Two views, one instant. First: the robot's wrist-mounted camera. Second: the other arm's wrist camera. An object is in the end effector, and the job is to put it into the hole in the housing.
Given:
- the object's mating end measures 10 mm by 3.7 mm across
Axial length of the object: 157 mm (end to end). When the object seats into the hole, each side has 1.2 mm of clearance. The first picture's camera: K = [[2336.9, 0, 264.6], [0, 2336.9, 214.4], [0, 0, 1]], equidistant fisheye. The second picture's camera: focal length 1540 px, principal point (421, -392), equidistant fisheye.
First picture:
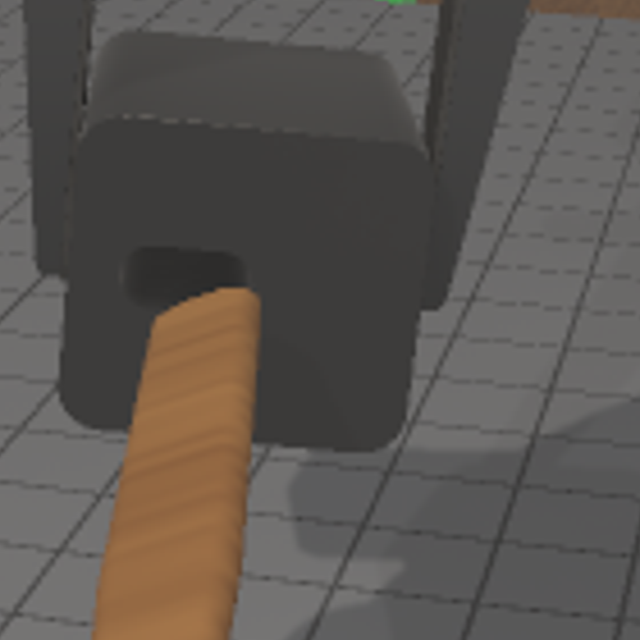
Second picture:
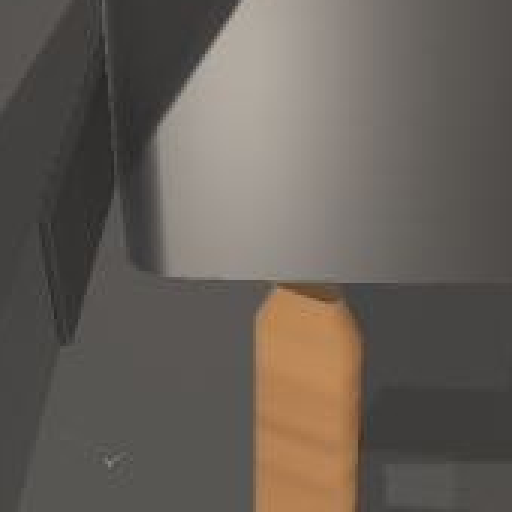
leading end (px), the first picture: (208, 305)
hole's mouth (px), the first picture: (186, 280)
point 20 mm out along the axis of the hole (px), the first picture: (185, 351)
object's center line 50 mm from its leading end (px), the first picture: (176, 528)
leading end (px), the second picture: (309, 289)
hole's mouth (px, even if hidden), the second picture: (282, 179)
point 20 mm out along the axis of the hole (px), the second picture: (291, 371)
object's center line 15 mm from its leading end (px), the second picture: (306, 424)
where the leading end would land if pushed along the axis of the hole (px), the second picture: (305, 186)
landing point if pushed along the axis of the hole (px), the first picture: (208, 271)
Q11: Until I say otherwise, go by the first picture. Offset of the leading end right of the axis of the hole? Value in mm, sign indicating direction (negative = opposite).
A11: +2.0
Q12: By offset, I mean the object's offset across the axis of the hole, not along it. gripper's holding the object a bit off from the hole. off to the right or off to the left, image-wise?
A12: to the right
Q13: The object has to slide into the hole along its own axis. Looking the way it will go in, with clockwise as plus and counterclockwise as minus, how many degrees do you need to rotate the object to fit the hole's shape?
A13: +26°
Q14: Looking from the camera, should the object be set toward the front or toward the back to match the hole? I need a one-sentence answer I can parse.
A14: It should be set toward the back.
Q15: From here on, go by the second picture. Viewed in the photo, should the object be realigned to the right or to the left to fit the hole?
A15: Left
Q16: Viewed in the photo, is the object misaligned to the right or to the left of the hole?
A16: Right
